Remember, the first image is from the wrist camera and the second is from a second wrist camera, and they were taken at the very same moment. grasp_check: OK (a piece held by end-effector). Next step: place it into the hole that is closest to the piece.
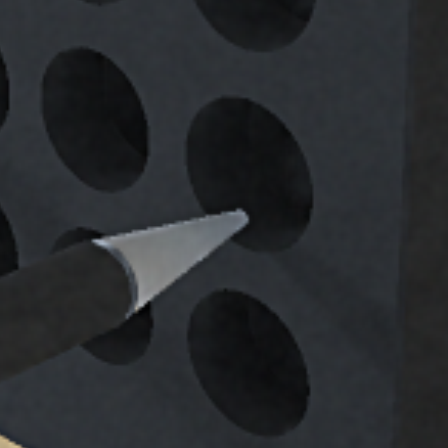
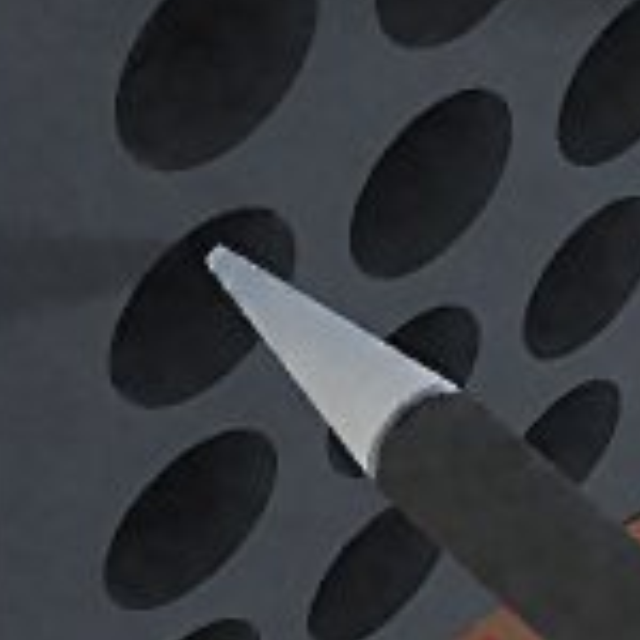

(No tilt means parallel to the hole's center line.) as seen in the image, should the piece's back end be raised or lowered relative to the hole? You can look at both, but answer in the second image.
it should be raised.

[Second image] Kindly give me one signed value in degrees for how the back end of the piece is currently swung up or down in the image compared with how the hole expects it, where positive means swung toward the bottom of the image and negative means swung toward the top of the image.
+3°

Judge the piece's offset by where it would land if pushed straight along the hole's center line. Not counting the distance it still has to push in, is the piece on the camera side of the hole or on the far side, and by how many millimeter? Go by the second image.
On the camera side, 2.8 mm.

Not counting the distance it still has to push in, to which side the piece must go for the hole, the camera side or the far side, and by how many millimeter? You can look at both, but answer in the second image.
To the far side, 2.8 mm.

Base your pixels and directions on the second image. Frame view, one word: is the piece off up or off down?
up

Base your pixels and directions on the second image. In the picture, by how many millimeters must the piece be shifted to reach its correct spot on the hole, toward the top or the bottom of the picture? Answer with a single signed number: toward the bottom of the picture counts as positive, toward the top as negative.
+2.6 mm
